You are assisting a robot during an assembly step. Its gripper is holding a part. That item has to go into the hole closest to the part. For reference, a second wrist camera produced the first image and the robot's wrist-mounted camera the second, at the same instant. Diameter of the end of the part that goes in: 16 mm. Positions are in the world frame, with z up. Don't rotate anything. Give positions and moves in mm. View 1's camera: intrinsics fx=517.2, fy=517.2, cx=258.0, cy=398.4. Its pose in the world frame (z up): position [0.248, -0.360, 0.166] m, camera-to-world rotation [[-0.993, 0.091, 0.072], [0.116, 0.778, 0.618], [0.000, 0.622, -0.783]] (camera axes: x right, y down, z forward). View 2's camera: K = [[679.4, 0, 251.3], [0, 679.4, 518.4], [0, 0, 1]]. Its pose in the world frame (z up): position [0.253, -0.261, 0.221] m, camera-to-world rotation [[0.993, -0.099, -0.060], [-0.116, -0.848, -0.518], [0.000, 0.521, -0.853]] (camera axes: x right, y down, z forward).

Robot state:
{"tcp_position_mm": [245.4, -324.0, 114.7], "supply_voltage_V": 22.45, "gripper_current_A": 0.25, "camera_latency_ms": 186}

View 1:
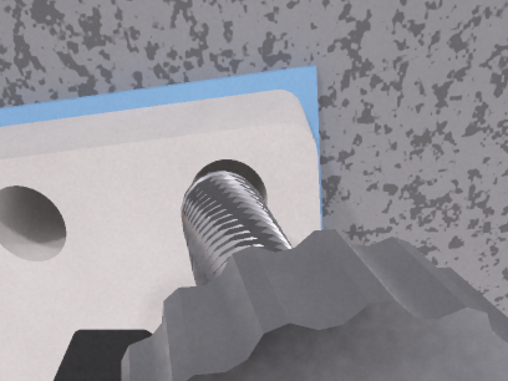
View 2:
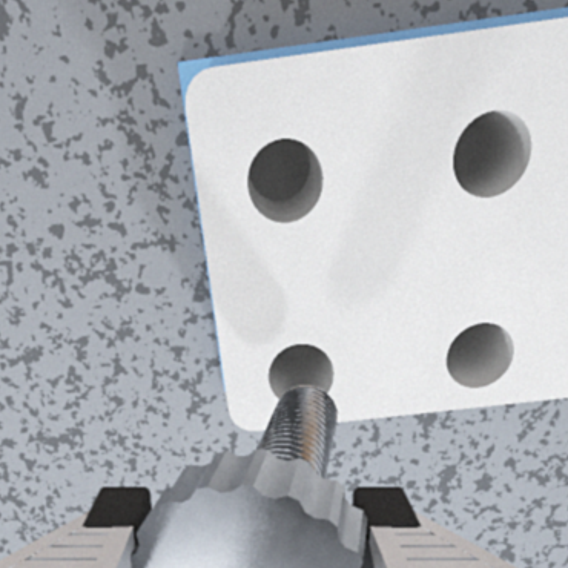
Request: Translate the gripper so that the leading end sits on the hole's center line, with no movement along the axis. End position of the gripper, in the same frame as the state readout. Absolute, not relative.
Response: [245.4, -320.5, 114.7]
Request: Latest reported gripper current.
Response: 0.25 A
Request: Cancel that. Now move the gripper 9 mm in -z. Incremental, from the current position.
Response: [0.0, 0.0, -9.0]
